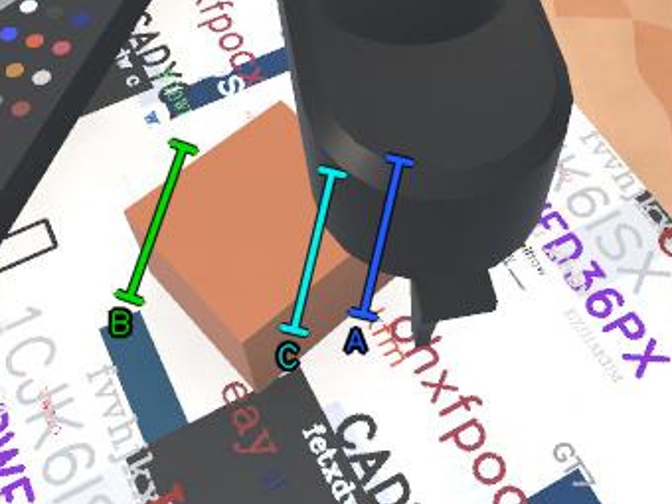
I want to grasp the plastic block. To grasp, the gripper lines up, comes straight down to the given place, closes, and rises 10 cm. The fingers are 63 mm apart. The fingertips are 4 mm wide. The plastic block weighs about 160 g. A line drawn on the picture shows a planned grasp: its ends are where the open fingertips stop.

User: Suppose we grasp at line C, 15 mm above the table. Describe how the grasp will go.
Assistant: A finger hits the plastic block on the way in.
